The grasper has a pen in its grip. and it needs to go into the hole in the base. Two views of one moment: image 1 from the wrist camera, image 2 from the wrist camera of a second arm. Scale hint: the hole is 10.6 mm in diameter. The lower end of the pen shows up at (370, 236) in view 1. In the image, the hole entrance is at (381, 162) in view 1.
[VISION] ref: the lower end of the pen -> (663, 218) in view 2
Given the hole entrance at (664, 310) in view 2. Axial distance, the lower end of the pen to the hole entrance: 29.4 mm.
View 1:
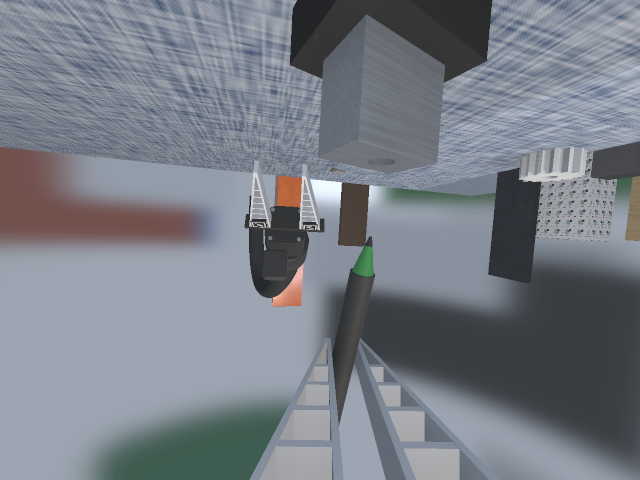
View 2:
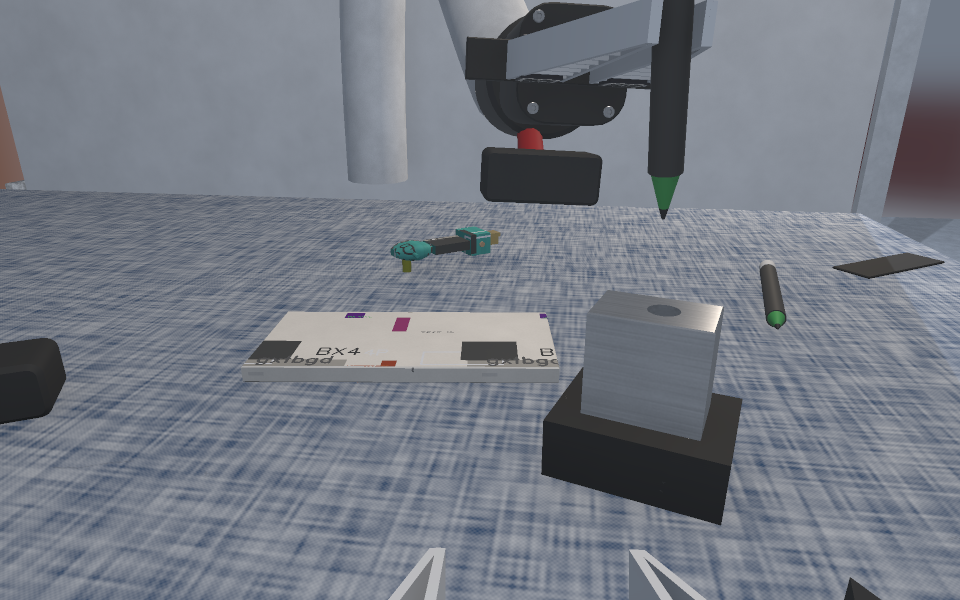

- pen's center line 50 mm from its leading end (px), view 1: (345, 346)
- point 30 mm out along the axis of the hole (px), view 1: (375, 238)
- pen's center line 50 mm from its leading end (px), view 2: (671, 44)
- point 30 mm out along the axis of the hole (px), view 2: (674, 218)
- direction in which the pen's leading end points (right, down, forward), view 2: [0.11, 0.86, 0.50]
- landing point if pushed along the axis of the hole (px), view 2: (654, 308)
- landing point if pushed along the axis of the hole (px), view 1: (376, 160)

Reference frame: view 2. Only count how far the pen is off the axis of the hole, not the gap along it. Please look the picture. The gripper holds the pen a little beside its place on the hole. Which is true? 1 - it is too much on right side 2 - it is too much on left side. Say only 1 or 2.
2

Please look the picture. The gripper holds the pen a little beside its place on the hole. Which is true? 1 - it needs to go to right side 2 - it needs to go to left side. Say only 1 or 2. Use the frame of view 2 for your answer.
1

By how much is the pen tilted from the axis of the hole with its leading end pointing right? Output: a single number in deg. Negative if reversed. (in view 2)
3

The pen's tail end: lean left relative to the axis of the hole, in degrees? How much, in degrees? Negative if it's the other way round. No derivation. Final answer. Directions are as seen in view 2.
3

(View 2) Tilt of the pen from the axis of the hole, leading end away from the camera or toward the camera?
away

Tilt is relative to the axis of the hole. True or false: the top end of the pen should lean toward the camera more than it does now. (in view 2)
False

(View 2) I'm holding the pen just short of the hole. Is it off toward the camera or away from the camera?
It's off away from the camera.

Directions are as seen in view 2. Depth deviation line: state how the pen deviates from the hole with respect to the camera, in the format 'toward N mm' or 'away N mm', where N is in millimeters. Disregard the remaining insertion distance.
away 1.0 mm
